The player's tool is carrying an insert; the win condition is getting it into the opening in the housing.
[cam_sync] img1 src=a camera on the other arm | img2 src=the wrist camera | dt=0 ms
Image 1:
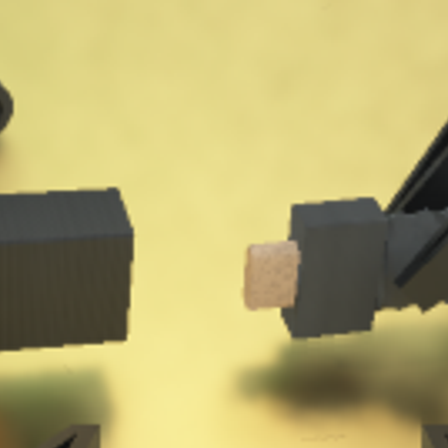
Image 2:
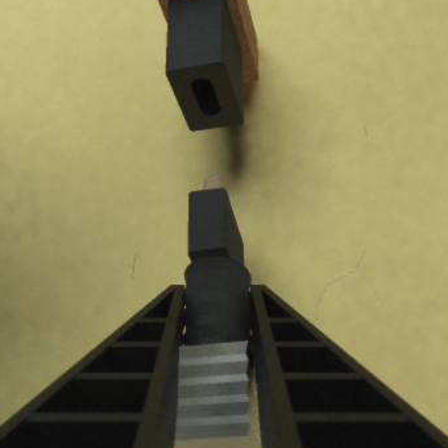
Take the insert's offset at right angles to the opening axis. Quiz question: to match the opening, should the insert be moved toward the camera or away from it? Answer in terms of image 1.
Toward it
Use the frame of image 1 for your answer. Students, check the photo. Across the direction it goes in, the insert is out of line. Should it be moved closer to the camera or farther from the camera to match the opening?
Closer
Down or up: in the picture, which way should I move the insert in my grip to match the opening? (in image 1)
up
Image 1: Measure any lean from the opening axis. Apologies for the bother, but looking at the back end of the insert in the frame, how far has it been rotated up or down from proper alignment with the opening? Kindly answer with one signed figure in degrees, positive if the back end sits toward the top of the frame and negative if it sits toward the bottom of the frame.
+2°
